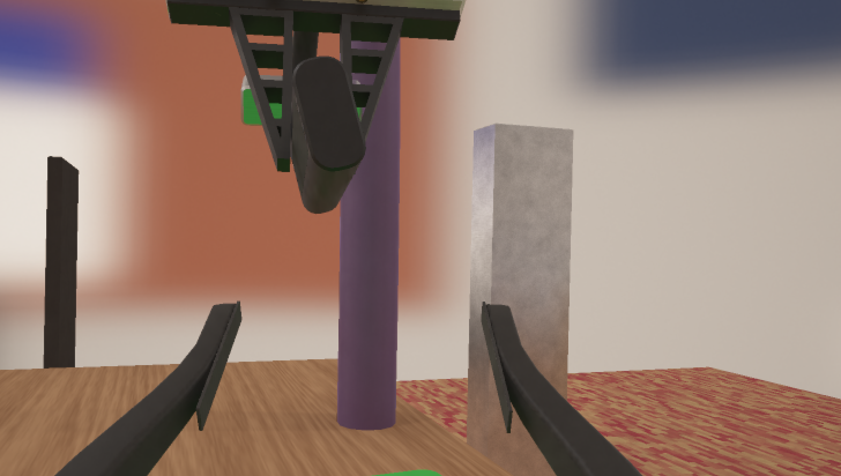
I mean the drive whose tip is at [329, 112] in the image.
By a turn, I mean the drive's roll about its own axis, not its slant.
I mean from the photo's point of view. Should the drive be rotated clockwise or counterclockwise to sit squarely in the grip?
Clockwise
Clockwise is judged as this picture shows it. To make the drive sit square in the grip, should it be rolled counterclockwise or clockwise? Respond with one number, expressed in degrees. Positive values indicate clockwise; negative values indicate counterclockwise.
15
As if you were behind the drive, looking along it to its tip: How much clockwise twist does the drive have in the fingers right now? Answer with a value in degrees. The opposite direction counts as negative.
15
